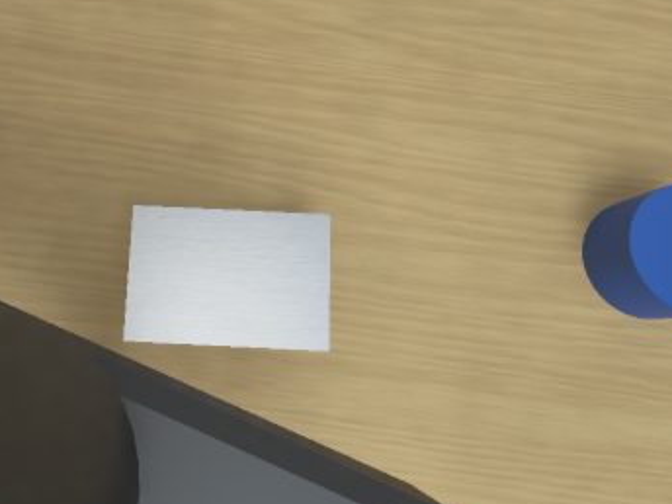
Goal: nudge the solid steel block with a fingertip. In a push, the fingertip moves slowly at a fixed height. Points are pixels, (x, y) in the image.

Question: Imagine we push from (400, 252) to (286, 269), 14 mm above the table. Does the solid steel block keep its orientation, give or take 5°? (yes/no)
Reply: yes
